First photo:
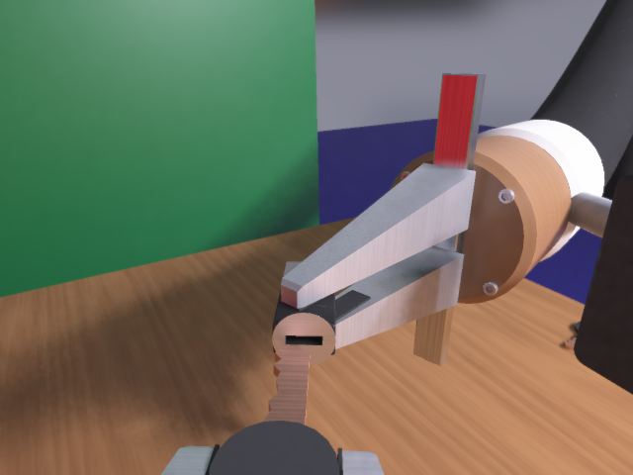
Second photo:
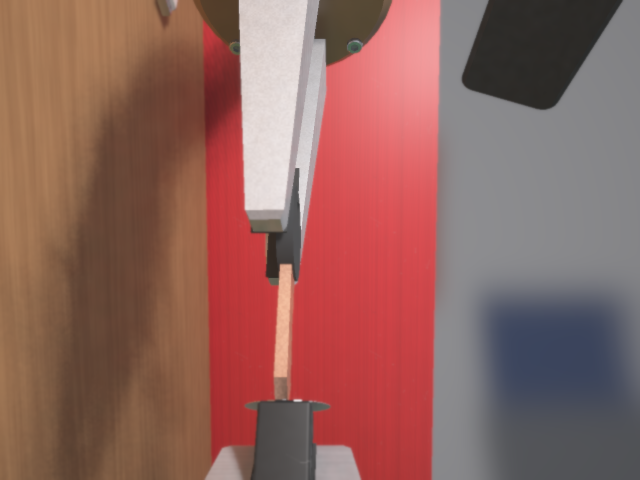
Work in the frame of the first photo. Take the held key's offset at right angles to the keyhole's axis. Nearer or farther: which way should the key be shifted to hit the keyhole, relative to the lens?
Nearer
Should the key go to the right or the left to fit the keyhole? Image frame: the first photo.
It should go to the right.
